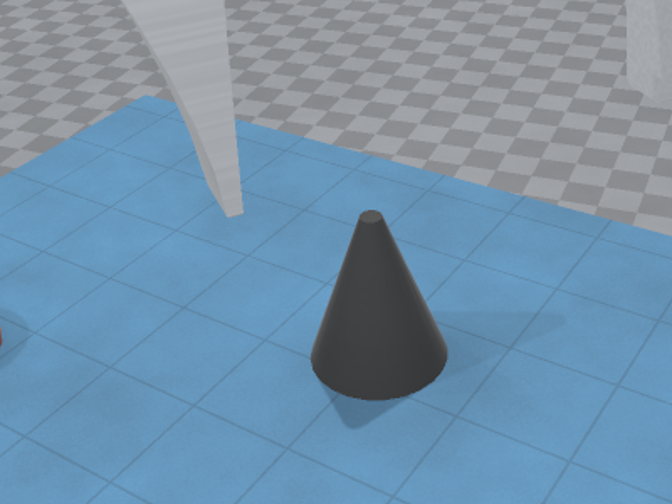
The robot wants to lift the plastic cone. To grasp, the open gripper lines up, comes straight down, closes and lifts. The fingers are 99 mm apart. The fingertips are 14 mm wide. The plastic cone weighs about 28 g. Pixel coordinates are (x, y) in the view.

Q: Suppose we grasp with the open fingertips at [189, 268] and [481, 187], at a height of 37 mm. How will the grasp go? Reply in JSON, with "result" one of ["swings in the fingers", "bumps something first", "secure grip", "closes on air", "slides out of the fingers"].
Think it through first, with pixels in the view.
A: Way in: clear.
Between the pads: nothing. They close 6 mm to the side of it.
Answer: {"result": "closes on air"}
